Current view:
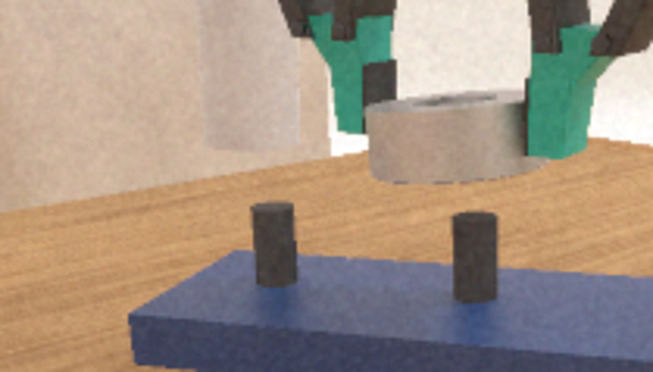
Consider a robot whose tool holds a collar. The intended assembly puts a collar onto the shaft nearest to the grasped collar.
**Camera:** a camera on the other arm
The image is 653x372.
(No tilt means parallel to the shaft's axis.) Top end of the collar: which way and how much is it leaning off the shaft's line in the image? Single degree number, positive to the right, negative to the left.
-4°
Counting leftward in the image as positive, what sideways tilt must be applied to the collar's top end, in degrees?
-4°
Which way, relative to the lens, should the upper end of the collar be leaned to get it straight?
Toward the lens
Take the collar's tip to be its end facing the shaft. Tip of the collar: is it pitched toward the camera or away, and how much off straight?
Toward, 2°
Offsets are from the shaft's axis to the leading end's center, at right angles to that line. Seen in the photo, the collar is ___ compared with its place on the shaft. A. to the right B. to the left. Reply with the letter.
B
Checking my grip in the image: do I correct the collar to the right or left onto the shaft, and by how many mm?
Right, 4.2 mm
